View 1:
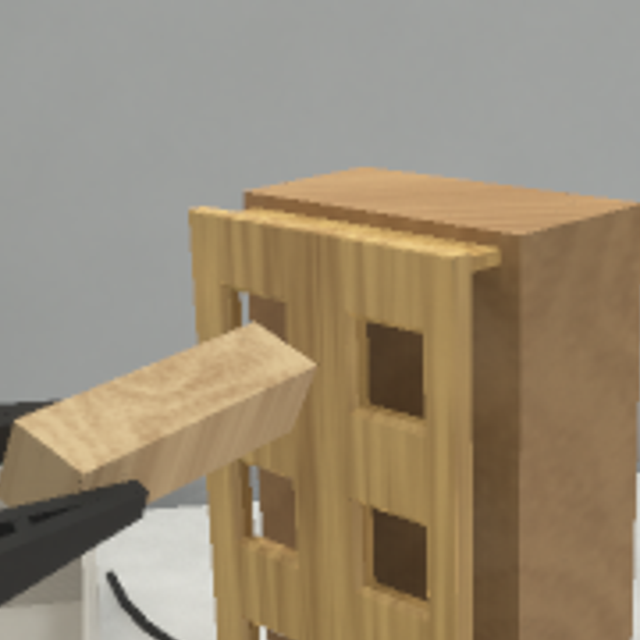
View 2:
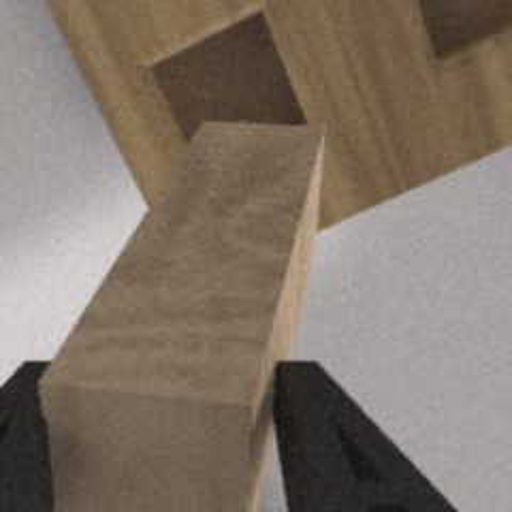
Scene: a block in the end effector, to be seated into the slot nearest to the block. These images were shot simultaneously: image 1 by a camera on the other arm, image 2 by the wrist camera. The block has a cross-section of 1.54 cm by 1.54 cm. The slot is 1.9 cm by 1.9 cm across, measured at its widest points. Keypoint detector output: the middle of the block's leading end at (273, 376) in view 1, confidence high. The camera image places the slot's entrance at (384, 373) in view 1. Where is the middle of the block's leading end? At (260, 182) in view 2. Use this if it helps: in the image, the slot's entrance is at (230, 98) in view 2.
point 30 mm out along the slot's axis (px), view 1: (271, 408)
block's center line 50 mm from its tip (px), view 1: (98, 457)
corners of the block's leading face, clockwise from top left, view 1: (255, 321), (317, 364), (291, 430), (231, 387)
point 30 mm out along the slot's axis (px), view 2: (244, 140)
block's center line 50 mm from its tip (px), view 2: (184, 379)
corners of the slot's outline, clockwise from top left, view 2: (149, 68), (263, 10), (310, 127), (201, 179)
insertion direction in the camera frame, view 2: [0.00, -0.47, 0.88]
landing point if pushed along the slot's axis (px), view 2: (245, 135)
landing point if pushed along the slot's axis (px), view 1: (384, 344)
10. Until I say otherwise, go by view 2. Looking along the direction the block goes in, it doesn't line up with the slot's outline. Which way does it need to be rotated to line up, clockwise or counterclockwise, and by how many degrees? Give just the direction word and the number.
counterclockwise 26
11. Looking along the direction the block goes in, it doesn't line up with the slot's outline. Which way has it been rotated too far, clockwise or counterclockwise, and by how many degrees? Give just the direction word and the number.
clockwise 26
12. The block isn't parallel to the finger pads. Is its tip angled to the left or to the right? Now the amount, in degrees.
right, 12°
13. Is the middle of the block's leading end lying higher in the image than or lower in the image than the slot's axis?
lower
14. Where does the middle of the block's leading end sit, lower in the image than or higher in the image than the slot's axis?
lower
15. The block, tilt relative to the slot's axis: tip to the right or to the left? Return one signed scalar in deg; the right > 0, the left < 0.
12
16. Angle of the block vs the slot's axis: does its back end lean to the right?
no
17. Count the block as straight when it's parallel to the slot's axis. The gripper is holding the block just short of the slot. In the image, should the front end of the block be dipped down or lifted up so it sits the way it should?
down
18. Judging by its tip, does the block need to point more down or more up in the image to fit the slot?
down
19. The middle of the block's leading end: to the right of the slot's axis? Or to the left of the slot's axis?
right
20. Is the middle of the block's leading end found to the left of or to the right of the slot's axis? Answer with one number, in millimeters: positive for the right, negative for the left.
2.5
